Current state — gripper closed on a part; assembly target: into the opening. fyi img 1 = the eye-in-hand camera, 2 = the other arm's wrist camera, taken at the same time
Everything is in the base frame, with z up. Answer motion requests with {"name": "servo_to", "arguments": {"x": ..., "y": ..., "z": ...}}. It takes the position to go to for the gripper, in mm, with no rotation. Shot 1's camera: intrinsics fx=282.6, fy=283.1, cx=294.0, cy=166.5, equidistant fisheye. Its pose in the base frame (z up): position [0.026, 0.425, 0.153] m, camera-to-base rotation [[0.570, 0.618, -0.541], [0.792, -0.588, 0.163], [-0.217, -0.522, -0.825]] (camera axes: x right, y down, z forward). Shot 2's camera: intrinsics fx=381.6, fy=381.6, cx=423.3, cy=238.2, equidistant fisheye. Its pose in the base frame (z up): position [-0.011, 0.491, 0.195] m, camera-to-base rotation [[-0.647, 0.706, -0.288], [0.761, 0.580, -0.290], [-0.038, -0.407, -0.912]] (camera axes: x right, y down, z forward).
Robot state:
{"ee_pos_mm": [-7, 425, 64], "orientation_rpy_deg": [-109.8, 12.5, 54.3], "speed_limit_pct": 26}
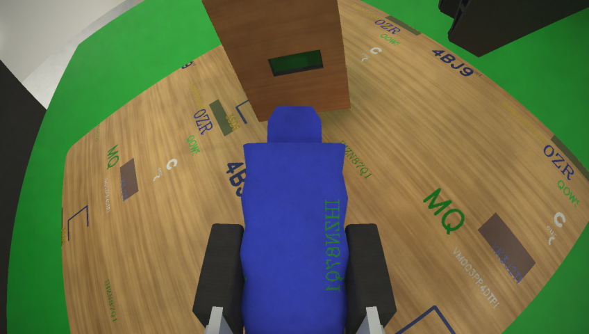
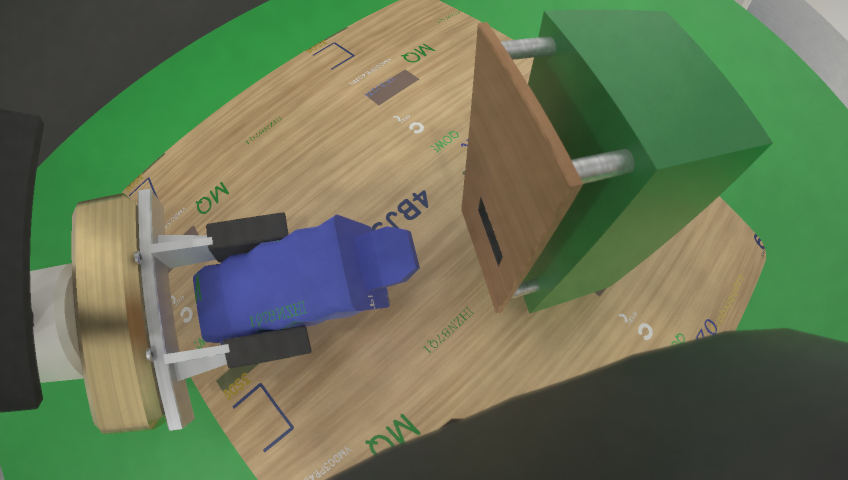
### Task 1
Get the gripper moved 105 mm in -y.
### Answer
{"name": "servo_to", "arguments": {"x": -7, "y": 320, "z": 64}}
